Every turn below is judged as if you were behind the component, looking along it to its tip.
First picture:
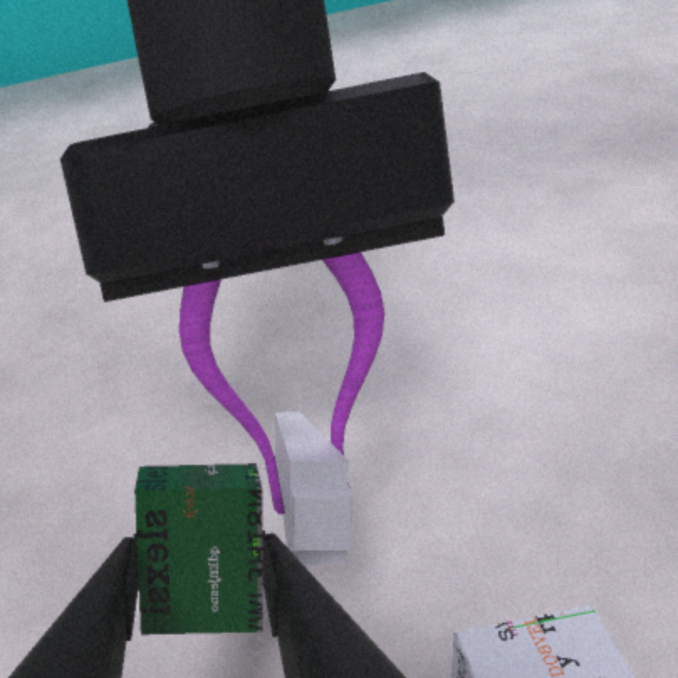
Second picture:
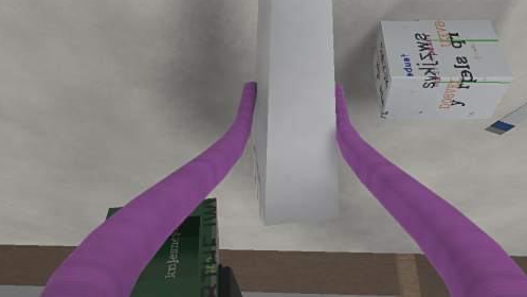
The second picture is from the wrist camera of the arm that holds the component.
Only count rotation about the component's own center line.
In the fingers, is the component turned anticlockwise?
Yes
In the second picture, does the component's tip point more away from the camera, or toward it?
Away
